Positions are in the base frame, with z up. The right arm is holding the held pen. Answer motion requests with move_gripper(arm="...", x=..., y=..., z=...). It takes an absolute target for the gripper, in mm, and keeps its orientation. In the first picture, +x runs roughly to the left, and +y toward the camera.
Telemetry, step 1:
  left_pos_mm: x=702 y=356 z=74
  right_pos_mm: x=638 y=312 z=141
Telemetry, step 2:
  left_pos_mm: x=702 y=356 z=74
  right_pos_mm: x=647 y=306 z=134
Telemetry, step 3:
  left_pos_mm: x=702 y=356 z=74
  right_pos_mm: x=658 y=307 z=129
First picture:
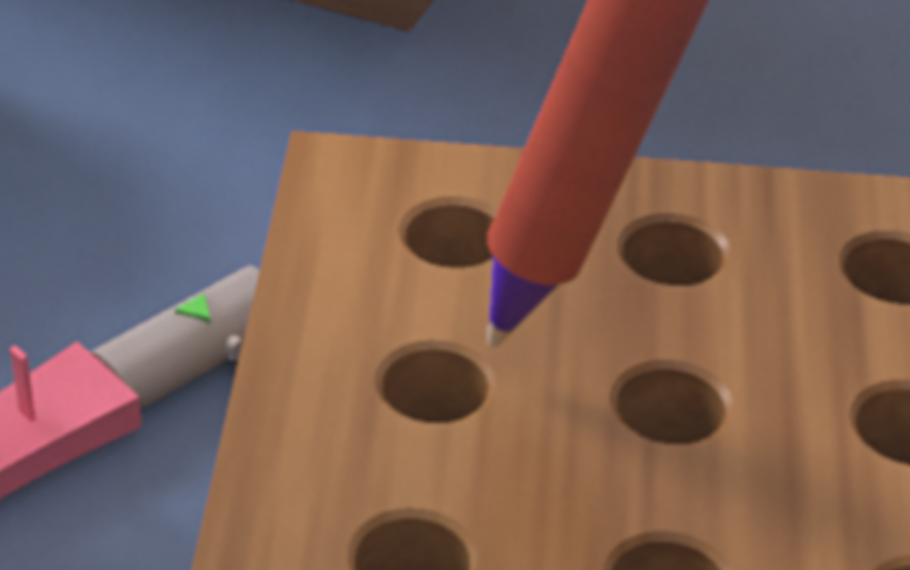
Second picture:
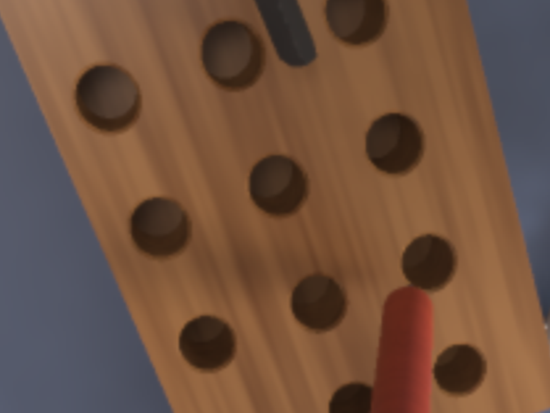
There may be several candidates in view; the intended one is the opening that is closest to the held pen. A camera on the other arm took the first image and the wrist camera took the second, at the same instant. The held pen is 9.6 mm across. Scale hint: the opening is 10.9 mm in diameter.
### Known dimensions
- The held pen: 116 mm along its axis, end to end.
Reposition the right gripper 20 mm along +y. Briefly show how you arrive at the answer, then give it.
Now at x=658 y=307 z=129
Move by x=0 y=20 z=0
x: 658 + 0 = 658
y: 307 + 20 = 327
z: 129 + 0 = 129
Final answer: move_gripper(arm="right", x=658, y=327, z=129)
